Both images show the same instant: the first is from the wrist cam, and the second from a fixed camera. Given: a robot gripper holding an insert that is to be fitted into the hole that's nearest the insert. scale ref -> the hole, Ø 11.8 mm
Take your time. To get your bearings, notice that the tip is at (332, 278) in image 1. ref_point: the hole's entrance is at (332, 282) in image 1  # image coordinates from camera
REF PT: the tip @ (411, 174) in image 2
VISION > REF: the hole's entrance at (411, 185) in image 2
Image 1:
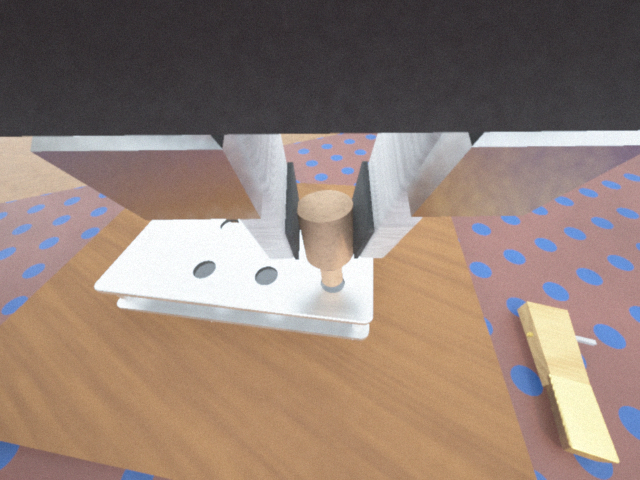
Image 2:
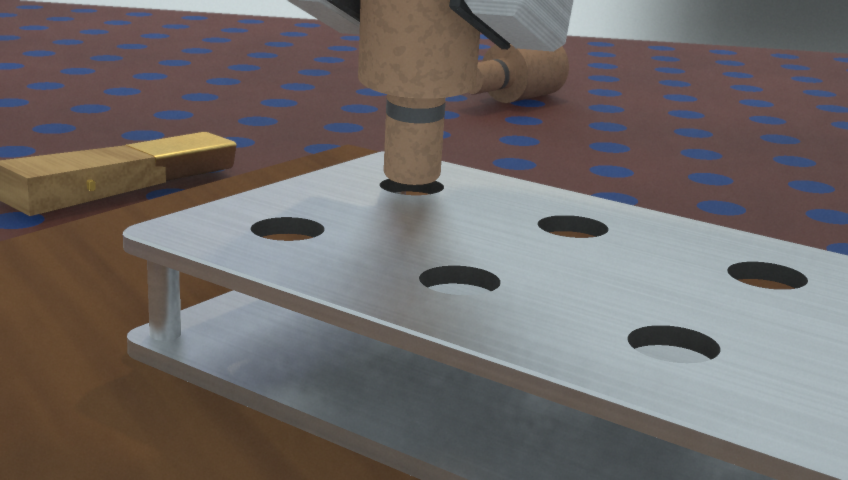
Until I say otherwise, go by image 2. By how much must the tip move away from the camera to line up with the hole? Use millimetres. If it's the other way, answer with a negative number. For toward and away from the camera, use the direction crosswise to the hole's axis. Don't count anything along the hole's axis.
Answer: +1

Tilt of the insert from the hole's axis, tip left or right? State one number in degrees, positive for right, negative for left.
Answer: -1

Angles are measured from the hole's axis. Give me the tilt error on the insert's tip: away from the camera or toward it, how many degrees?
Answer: Away from the camera, 7°

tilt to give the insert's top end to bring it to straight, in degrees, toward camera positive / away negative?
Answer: -7°
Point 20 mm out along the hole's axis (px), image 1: (332, 256)
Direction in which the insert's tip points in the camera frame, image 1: [0.10, 0.74, 0.66]
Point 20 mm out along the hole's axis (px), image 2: (416, 76)
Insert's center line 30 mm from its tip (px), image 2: (421, 10)
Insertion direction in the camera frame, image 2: [-0.04, 0.94, 0.33]
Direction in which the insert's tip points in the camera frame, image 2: [-0.05, 0.90, 0.44]
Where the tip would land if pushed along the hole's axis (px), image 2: (411, 186)
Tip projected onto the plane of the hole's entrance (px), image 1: (332, 281)
